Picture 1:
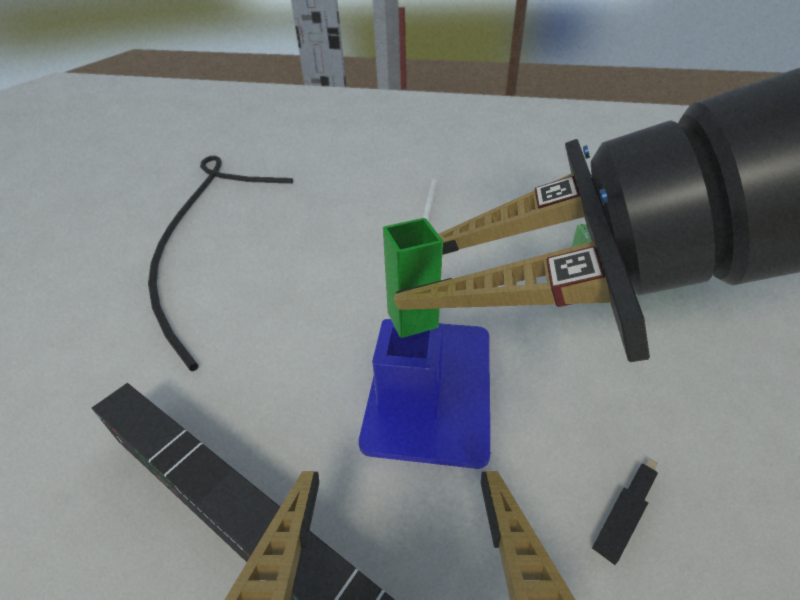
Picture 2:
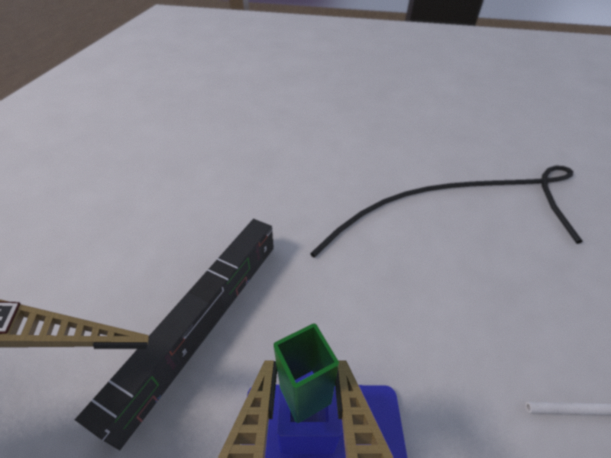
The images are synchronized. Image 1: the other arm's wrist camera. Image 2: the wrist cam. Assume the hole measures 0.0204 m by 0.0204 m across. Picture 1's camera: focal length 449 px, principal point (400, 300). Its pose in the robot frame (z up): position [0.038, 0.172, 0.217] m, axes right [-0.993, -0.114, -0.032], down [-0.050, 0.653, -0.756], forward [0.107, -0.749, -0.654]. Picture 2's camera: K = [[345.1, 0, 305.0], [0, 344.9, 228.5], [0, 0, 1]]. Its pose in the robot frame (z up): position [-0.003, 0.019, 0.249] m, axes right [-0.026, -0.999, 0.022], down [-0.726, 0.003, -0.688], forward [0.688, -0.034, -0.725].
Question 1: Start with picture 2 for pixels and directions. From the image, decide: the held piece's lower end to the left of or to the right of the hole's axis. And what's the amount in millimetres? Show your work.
Lower end at (305, 394), hole at (309, 401)
Gap along the axis ≈ 19.5 mm
Pushed straight in, it lands at (304, 406)
Its miss has a component of 4.2 px to the left
Scale that way ≈ 1.84 px/mm
Offset = 4.2 / 1.84 = 2.3 mm
=> left, 2.3 mm
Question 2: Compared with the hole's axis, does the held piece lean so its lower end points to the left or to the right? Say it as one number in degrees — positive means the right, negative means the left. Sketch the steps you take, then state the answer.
Lower end at (305, 394)
30 mm back along its center line: (305, 371)
If it were straight, that would be at (307, 370)
The difference has a component of 1.4 px to the left
At about 2.3 px/mm, that's 1.4 / 2.3 = 0.6 mm
Its upper end leans asin(0.6 / 30) = 1° that way, so its lower end points to the right
=> 1
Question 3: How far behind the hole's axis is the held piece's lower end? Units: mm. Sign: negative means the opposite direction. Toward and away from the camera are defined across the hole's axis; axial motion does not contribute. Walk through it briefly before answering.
Picture 2: lower end at (305, 394), hole at (309, 401)
Picture 1: lower end at (412, 318), hole at (408, 342)
Let g be the gap along the axis, d the offset away from picture 2's camera, and s the offset to the right in picture 2
s ≈ -2.3 mm
In picture 2 it looks 3.0 mm out along the axis: 0.29 g + 0.96 d + 0.02 s = 3.0
In picture 1 it looks 11.4 mm out along the axis: 0.69 g + 0.17 d + 0.7 s = 11.4
Solving: g = 19.5 mm, d = -2.7 mm
=> -2.7
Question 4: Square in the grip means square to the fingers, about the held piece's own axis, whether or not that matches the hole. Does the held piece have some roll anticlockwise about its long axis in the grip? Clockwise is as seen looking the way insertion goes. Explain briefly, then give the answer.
Across its lower end, its midline runs from (287, 404) to (322, 384)
Square in the fingers, that would run from (285, 394) to (325, 394)
So it's rolled about 28° anticlockwise
=> yes
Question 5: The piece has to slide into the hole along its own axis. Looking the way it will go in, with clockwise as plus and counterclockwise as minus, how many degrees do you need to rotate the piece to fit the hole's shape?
+28°
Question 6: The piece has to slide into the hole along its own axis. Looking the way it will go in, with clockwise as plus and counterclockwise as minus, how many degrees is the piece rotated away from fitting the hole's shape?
-28°
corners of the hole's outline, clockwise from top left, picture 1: (392, 327), (430, 330), (426, 358), (386, 355)
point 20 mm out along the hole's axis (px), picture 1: (408, 314)
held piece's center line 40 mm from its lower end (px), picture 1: (412, 252)
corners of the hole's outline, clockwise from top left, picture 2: (291, 381), (327, 382), (328, 422), (290, 421)
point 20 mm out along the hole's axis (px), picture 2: (310, 388)
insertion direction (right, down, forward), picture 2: [-0.02, 0.69, 0.73]
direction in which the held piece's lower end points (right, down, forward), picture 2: [0.00, 0.68, 0.73]
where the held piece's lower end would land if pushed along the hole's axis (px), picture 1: (413, 346)
